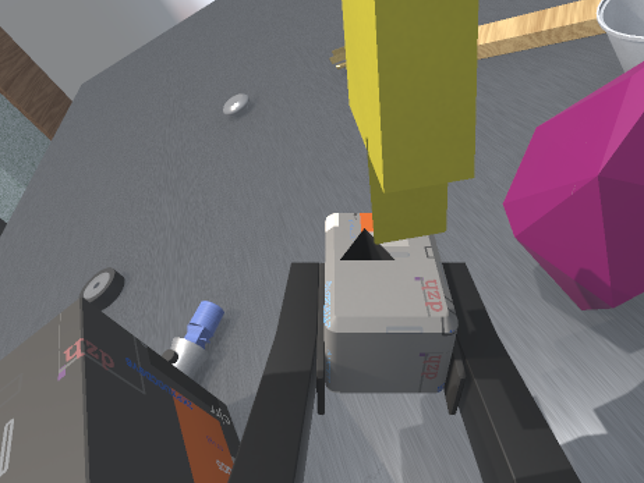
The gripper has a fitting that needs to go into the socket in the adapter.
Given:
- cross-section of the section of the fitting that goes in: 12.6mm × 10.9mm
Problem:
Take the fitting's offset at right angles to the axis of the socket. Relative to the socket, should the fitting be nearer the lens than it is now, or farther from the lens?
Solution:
Farther
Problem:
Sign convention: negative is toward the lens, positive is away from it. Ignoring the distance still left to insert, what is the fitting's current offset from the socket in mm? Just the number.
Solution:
-21
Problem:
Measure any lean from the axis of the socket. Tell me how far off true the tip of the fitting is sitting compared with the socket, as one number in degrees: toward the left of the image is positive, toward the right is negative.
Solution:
-6°
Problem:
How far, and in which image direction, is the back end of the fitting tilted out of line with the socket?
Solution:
6° to the left
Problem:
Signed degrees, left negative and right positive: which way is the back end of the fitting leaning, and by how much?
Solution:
-6°
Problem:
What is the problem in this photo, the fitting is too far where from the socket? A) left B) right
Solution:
B
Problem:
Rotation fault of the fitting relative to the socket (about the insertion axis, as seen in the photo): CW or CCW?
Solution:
CCW
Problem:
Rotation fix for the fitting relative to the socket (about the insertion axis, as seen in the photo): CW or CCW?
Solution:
CW
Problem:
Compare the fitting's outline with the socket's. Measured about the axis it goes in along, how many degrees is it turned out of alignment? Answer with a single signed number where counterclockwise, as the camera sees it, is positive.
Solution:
+8 degrees
